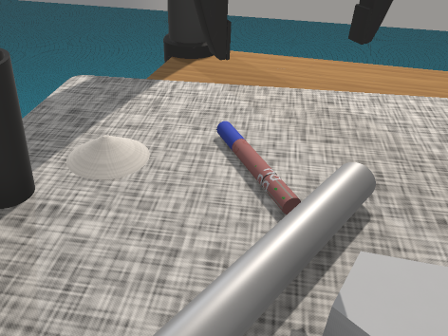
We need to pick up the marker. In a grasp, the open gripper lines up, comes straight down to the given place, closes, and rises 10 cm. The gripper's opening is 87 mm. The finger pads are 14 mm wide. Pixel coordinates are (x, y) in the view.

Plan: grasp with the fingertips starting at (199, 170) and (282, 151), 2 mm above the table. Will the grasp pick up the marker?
Yes
